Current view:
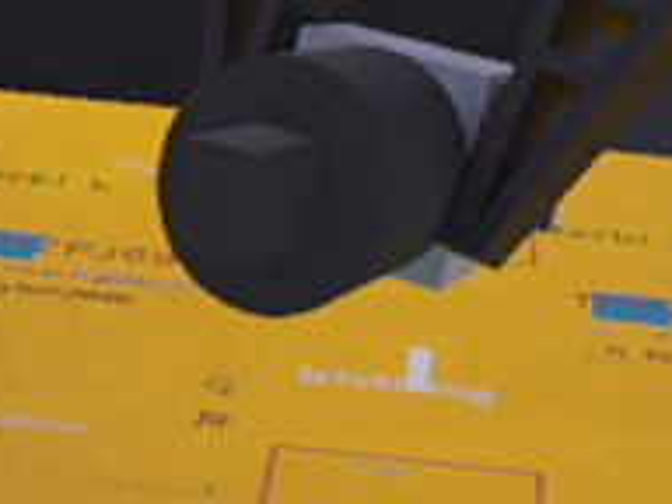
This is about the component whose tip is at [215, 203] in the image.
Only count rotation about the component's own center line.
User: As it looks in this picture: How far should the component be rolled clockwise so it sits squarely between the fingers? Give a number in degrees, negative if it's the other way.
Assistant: 6

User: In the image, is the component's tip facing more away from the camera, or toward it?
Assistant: Toward

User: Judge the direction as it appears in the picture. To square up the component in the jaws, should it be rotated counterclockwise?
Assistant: No

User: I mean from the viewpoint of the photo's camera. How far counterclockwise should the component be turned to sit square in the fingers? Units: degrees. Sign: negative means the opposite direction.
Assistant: -6
